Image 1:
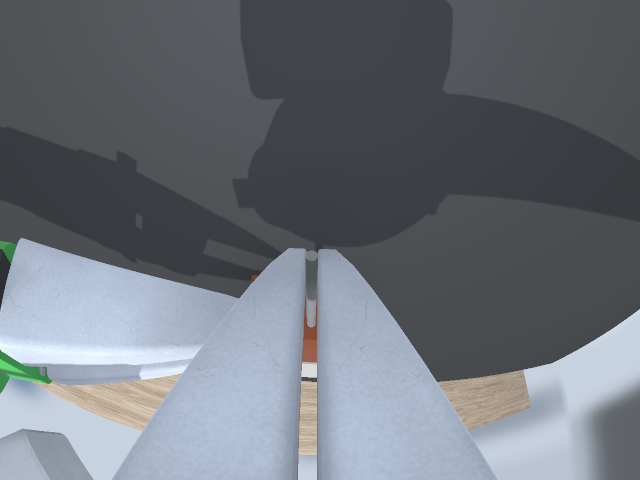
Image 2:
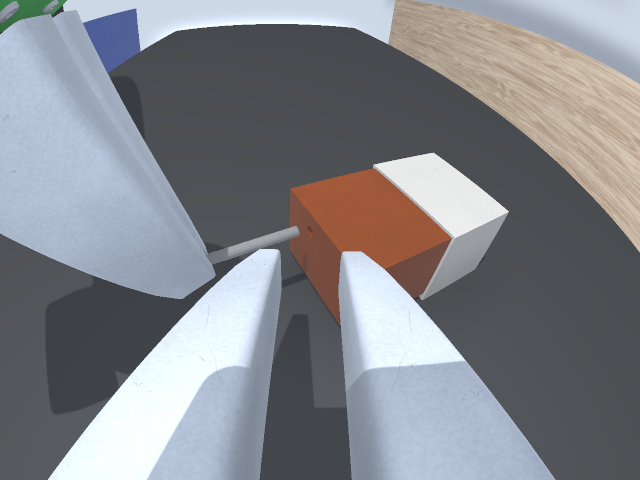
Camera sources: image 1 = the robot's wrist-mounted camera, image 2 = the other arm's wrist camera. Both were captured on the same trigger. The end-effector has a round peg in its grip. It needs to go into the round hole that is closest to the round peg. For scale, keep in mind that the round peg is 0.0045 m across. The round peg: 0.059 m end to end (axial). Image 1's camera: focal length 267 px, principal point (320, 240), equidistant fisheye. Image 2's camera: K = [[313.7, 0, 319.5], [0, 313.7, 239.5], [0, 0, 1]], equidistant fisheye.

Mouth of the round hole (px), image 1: (310, 323)
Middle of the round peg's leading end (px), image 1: (311, 323)
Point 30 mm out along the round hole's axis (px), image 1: (311, 298)
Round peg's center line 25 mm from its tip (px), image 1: (311, 302)
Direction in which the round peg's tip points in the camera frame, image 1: [-0.03, 0.65, 0.76]
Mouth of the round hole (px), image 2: (310, 231)
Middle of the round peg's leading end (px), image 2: (297, 231)
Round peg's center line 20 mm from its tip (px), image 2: (252, 245)
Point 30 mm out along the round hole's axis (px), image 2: (245, 252)
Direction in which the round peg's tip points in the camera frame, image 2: [0.87, -0.30, 0.39]
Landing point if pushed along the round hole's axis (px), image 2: (310, 226)
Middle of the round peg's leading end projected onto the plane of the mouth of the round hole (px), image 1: (311, 328)
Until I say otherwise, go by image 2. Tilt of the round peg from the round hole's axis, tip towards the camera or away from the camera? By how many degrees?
0°
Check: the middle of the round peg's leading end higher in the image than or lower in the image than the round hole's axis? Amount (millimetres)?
1.9 mm higher
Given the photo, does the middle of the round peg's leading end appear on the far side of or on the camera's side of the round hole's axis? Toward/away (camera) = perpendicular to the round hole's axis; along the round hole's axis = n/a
Camera's side
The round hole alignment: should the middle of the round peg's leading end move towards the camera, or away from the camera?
Away
